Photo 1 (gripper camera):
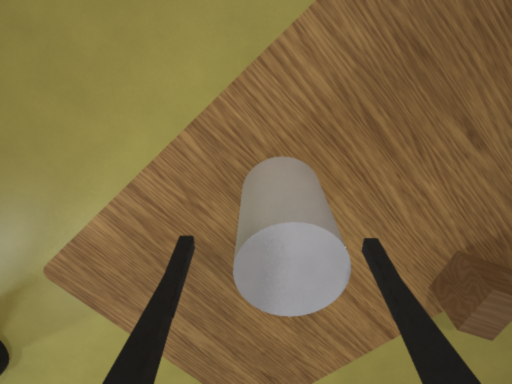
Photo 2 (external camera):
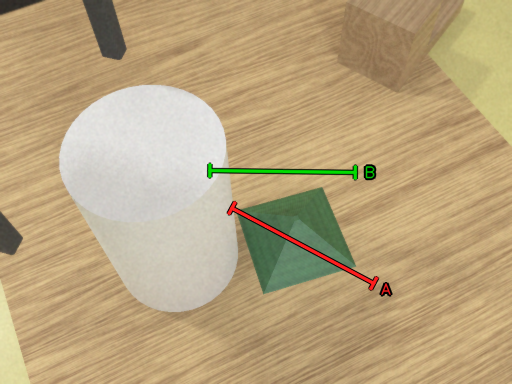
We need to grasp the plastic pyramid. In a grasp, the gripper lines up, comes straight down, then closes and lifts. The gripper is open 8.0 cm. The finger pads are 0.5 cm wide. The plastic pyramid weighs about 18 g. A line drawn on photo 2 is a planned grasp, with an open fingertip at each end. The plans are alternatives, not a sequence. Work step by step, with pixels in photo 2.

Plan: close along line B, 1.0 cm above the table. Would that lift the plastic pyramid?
Open fingertips: (209, 170) and (355, 172)
Way in: clear.
Between the pads: nothing. They close 1.4 cm to the side of it.
Answer: No

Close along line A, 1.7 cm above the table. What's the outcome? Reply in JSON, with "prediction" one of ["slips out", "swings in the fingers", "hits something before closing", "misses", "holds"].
Open fingertips: (231, 208) and (373, 283)
Way in: a finger hits the plastic cylinder at (214, 115).
Answer: {"prediction": "hits something before closing"}
